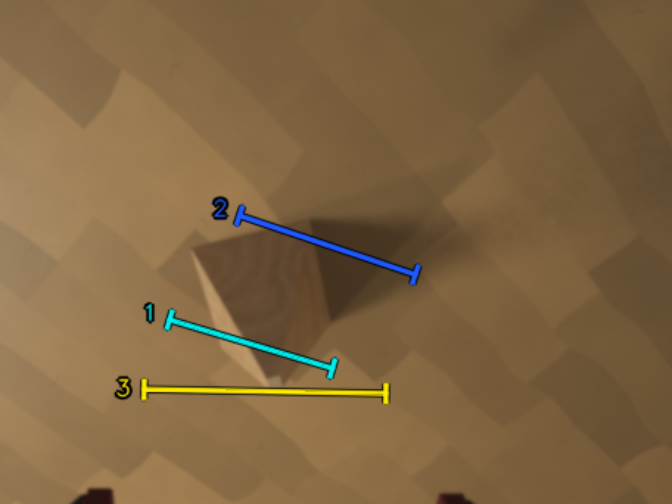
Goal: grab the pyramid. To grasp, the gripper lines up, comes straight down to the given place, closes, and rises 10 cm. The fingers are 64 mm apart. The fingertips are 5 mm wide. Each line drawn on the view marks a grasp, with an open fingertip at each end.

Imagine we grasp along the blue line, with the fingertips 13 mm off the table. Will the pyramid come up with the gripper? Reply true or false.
false
